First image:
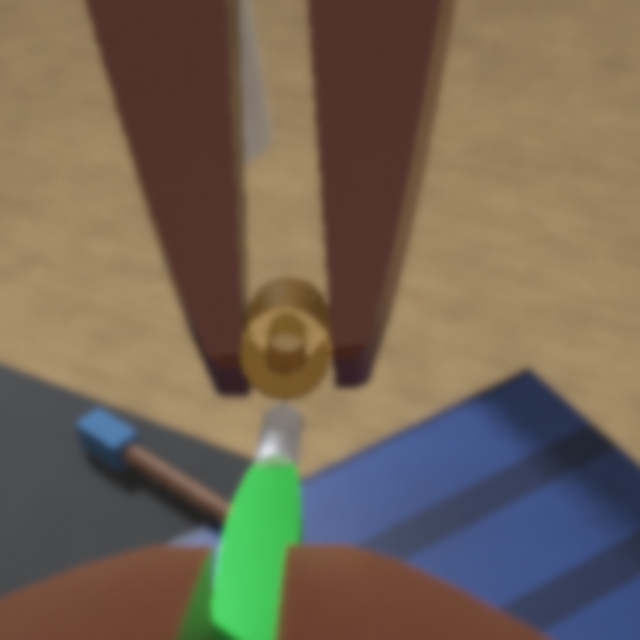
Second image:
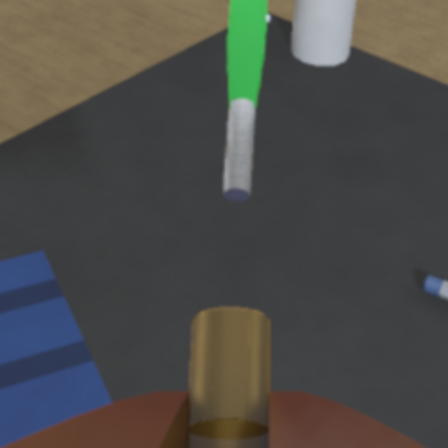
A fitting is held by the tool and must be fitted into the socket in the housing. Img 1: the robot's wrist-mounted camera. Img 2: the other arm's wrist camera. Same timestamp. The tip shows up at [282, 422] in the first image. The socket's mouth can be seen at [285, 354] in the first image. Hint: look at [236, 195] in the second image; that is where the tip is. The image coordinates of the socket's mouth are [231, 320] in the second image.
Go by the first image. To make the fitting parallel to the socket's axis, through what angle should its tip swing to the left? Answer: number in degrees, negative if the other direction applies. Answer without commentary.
1.4
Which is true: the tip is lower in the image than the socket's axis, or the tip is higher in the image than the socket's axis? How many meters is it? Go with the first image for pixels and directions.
Lower, 0.0030 m
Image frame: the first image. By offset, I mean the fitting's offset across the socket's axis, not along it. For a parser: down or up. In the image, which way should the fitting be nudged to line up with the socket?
up
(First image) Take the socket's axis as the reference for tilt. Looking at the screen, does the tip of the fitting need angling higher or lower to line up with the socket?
Lower
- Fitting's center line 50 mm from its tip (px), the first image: [255, 604]
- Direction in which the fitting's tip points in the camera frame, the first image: [0.00, -0.08, 1.00]
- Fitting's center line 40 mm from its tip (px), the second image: [248, 10]
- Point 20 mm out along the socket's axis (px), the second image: [235, 198]
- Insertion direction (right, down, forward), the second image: [0.00, 0.84, -0.54]
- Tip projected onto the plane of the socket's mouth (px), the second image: [232, 327]
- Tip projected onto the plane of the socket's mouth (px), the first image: [286, 379]
